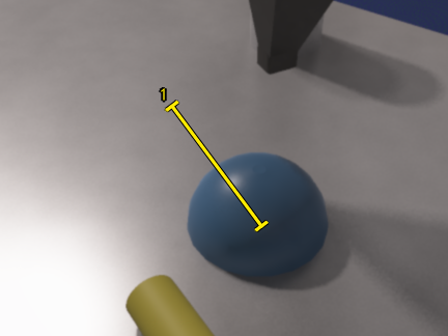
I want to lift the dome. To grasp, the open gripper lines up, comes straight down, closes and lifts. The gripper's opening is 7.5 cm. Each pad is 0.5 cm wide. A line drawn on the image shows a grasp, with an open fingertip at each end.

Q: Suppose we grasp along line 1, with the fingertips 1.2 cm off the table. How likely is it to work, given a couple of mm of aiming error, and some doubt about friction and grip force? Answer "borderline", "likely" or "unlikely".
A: unlikely
